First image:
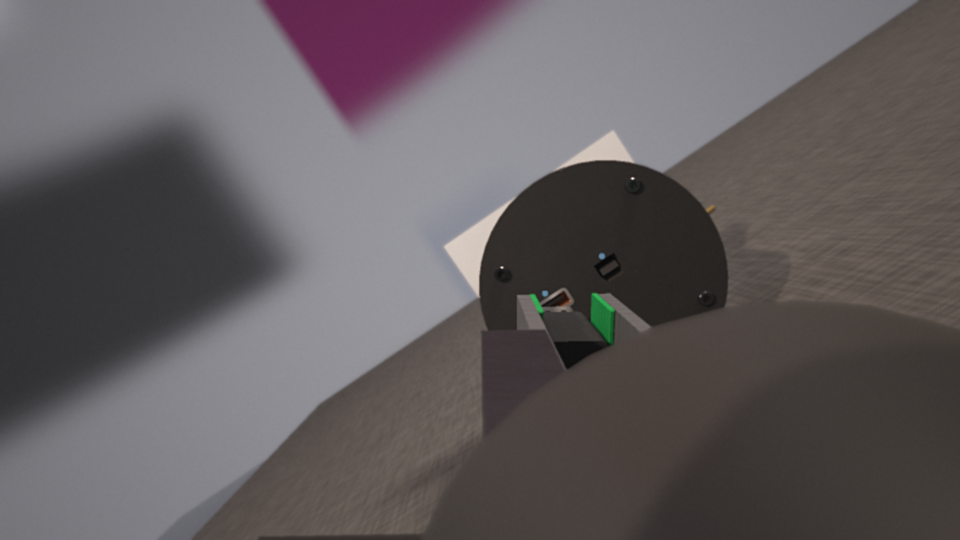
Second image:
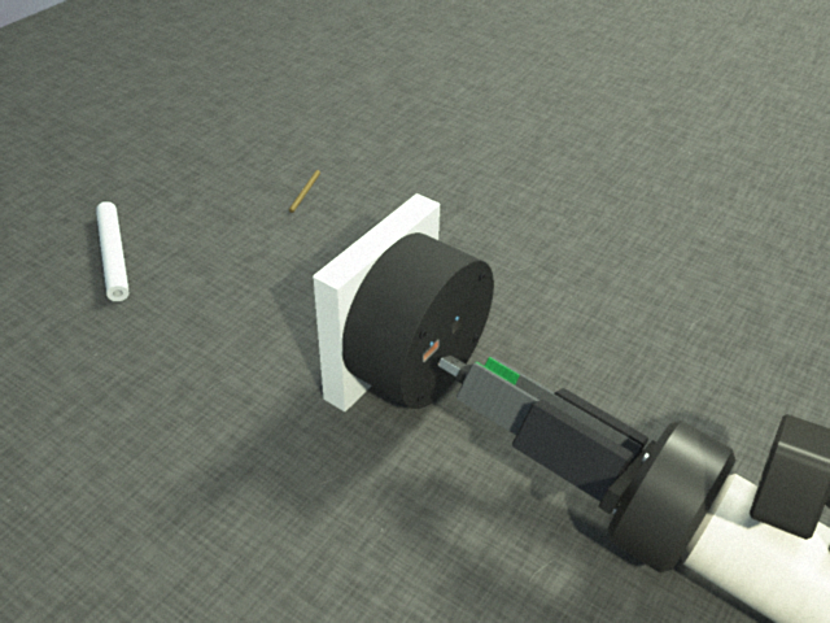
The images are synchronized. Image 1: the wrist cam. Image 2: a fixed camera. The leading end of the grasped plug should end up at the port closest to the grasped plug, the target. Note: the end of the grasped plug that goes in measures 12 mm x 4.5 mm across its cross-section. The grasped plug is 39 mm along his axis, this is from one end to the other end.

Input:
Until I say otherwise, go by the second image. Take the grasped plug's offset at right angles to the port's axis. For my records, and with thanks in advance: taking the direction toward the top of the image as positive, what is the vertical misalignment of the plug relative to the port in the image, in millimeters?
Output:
-1.2 mm
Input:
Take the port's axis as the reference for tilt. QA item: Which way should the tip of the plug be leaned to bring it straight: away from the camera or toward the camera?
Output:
The tip should be leaned 4° away from the camera.
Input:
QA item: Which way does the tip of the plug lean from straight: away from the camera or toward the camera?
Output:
The tip leans 4° toward the camera.
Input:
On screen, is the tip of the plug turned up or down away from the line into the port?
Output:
up
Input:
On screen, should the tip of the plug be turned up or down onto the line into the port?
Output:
down
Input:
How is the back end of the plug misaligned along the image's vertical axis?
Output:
Tilted down
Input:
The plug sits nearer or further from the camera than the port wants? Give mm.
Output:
Nearer, 1.0 mm.
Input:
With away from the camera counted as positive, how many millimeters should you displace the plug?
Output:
1.0 mm
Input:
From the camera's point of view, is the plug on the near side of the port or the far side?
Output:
The near side.
